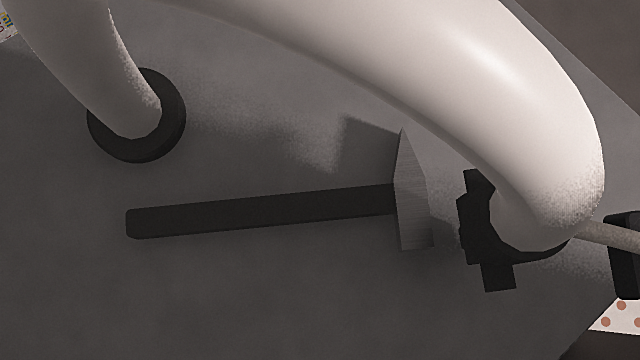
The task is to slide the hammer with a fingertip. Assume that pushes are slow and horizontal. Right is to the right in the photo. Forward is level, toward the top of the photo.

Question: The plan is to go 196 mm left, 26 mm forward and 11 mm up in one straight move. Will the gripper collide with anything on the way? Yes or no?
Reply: Yes
